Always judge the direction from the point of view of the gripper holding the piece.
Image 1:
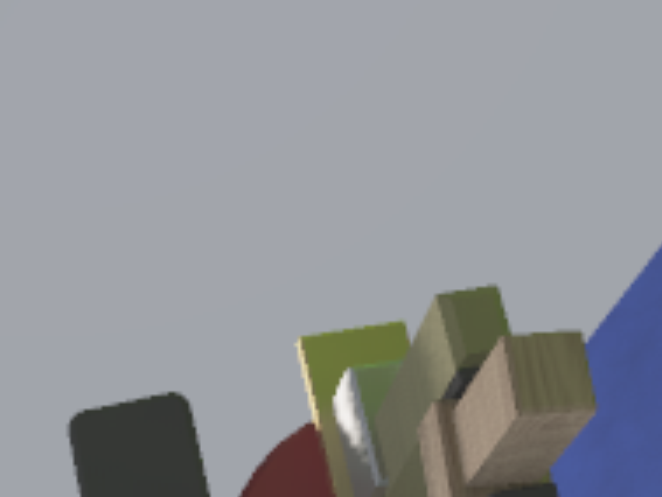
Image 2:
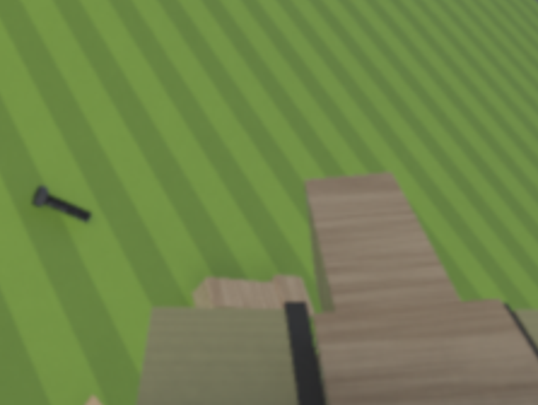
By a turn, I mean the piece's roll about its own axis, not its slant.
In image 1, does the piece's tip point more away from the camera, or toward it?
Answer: Toward
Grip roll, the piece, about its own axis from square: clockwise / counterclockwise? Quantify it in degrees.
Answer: 5 degrees counterclockwise
